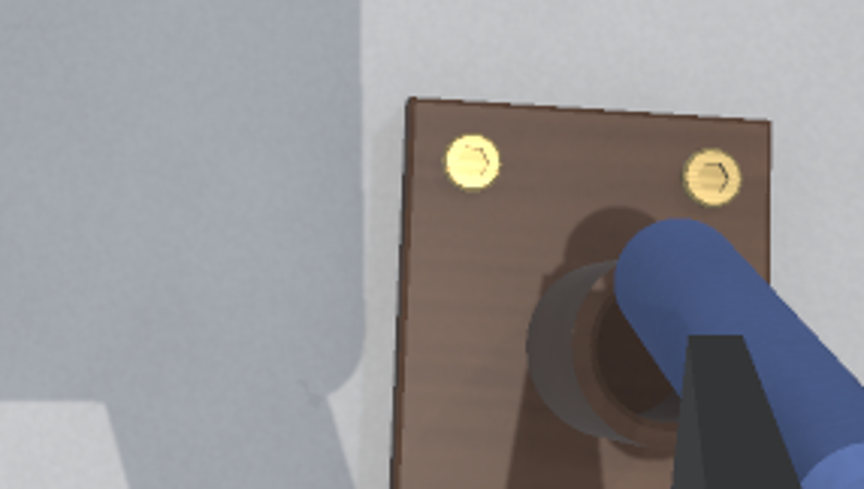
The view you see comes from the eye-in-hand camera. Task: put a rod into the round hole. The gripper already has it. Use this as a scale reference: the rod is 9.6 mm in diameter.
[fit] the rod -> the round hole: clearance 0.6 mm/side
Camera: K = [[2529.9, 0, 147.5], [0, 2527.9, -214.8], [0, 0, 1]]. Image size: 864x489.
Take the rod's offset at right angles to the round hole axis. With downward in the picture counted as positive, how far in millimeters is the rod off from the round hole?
-5.5 mm
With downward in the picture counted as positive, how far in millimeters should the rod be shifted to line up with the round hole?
+5.5 mm
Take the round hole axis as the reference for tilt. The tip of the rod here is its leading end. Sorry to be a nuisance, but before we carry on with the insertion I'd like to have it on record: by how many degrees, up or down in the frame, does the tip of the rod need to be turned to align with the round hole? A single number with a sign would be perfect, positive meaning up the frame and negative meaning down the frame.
-16°
